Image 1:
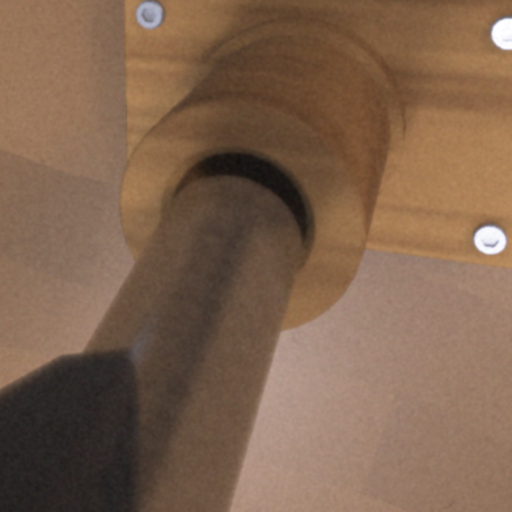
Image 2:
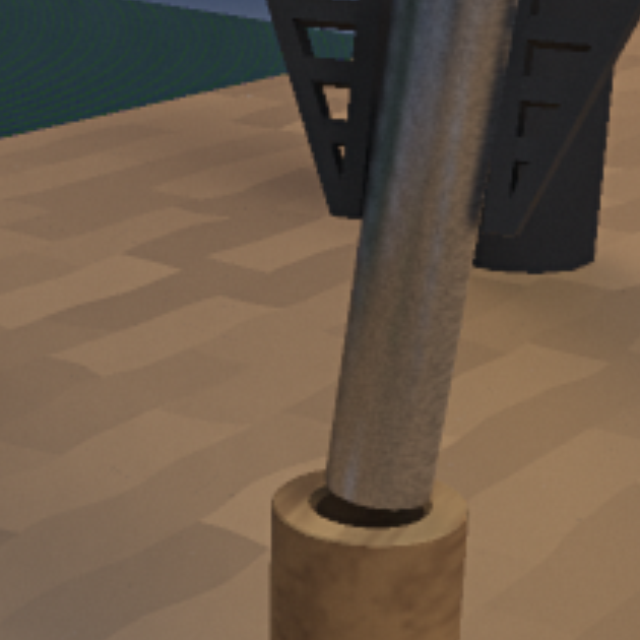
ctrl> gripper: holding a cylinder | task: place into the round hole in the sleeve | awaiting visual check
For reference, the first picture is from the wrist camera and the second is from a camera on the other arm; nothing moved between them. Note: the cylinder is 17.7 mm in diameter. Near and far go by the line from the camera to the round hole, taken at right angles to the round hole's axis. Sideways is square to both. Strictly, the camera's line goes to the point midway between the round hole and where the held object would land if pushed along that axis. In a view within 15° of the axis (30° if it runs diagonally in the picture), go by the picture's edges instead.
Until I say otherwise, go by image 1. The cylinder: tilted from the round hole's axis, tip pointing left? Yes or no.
yes

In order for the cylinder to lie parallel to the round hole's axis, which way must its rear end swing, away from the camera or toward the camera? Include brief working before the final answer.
If it were straight, the cylinder would be seen about 28° from end-on
It's seen about 33° from end-on
Its rear end leans 33 - 28 = 5° away from the camera, so its tip points toward the camera
=> toward

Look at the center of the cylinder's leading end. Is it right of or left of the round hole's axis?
right

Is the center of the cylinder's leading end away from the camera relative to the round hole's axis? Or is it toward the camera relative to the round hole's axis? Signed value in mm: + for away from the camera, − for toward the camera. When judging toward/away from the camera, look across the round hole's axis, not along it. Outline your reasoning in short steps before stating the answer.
Image 1: tip at (231, 239), round hole at (235, 221)
Image 2: tip at (378, 486), round hole at (370, 503)
Let g be the gap along the axis, d the offset away from image 1's camera, and s the offset to the right in image 1
s ≈ 0.7 mm
In image 1 it looks 2.2 mm out along the axis: 0.45 g + 0.89 d - 0.01 s = 2.2
In image 2 it looks 2.8 mm out along the axis: 0.92 g - 0.28 d + 0.27 s = 2.8
Solving: g = 3.1 mm, d = 0.9 mm
=> 0.9

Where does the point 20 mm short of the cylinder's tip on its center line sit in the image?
(191, 332)

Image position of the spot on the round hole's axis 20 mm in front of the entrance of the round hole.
(193, 291)

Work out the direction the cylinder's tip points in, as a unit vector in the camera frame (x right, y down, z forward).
[0.33, -0.33, 0.88]

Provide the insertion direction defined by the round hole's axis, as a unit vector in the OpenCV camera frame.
[0.35, -0.24, 0.91]

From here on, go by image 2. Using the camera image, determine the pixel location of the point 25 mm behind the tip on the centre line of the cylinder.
(401, 340)

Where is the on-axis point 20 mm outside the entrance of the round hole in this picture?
(375, 386)

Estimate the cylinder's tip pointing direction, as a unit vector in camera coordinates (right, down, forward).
[-0.15, 0.86, 0.48]

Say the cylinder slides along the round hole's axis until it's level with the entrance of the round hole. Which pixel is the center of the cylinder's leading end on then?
(377, 503)

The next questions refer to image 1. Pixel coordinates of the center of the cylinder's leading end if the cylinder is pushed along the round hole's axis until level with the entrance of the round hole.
(237, 229)
